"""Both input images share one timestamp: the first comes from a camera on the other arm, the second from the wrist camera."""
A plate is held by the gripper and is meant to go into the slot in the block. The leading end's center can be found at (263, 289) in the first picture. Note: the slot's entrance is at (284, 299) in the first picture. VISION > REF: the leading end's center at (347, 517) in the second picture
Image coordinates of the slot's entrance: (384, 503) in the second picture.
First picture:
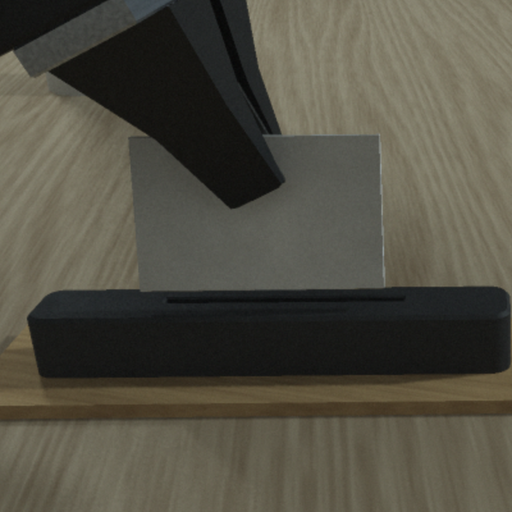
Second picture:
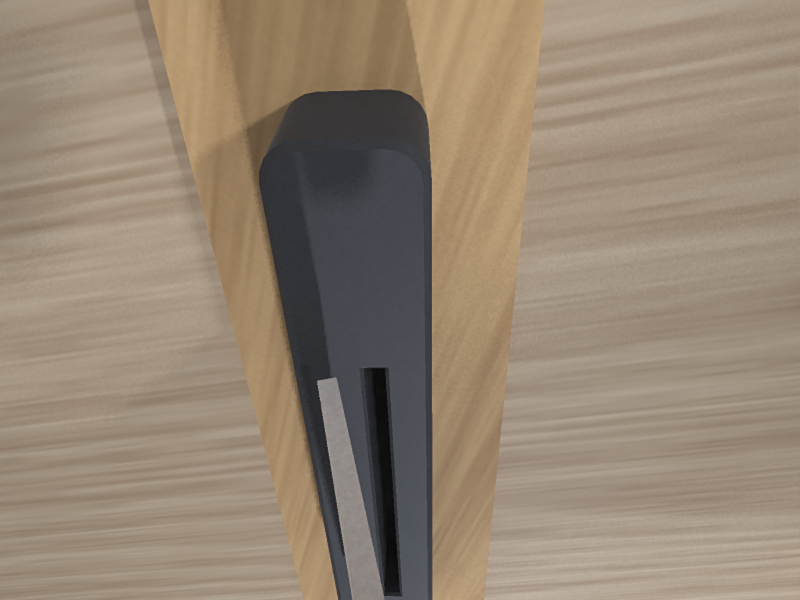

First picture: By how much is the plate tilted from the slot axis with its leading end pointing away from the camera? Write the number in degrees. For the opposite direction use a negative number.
-13.9

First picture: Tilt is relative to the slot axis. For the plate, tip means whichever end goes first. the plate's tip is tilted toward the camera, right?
yes
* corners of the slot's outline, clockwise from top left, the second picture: (363, 370), (385, 370), (399, 595), (384, 594)

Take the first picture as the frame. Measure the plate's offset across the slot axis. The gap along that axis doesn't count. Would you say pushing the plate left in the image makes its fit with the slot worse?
Yes

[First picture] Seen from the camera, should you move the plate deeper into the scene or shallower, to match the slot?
Deeper

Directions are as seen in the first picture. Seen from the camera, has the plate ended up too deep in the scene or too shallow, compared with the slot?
Too shallow

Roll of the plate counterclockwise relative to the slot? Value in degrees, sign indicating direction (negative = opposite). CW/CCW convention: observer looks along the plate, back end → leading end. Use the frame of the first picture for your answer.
0.0
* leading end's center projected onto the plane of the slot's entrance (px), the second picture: (349, 488)

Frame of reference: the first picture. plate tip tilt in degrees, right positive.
-2.8
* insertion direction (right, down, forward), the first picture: [0.00, 0.90, 0.43]
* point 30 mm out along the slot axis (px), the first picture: (272, 179)
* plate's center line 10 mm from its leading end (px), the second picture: (359, 581)
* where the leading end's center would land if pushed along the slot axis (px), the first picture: (265, 308)
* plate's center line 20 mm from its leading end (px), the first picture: (258, 204)
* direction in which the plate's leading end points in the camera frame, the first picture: [0.01, 0.98, 0.19]
